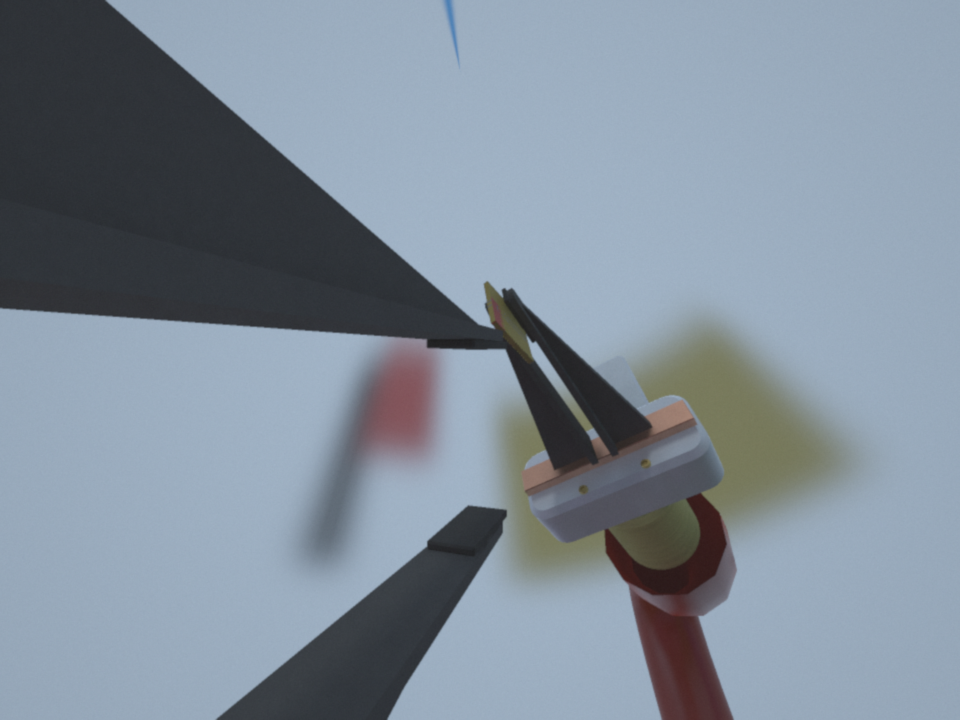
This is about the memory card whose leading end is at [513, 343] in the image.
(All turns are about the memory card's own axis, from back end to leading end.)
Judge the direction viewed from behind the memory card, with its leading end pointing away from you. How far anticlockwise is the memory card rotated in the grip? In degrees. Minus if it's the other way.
-6.8
